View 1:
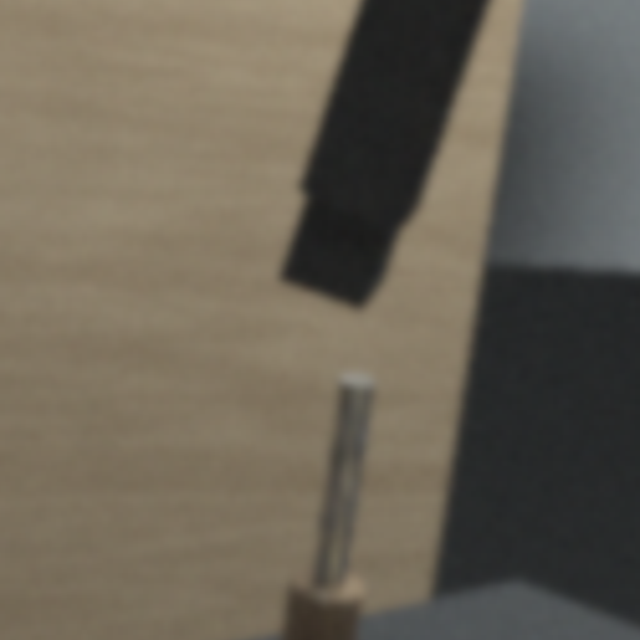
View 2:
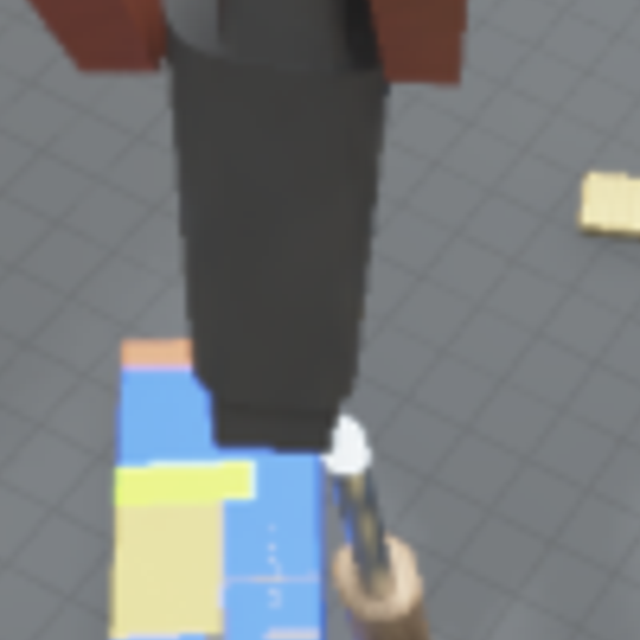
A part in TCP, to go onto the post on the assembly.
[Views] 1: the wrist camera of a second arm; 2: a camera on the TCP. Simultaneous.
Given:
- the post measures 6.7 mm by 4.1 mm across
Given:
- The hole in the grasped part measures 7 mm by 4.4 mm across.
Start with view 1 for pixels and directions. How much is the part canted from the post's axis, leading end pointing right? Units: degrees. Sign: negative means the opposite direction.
-10

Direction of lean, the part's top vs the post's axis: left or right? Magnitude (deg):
Right, 10 degrees

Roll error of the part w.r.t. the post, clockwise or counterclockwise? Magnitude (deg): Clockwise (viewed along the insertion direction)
Clockwise, 12 degrees

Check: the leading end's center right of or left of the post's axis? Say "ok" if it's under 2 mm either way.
Left

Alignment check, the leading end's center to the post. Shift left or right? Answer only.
Right

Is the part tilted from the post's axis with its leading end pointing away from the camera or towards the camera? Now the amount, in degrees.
Away, 8 degrees

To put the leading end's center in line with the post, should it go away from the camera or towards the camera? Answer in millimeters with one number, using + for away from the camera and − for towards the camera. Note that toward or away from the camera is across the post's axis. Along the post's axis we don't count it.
1
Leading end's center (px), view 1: (331, 282)
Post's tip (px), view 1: (357, 379)
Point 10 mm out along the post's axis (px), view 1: (369, 296)
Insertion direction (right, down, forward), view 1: [-0.16, 0.98, 0.11]
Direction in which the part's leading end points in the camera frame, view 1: [-0.34, 0.91, 0.22]
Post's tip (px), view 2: (343, 445)
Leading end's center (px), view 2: (273, 388)
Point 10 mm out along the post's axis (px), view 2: (326, 380)
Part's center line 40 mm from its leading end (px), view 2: (279, 67)
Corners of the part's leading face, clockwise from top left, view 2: (210, 319), (332, 329), (335, 458), (210, 450)
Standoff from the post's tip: 11 mm
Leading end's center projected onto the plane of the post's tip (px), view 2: (295, 460)
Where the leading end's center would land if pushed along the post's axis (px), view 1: (317, 375)
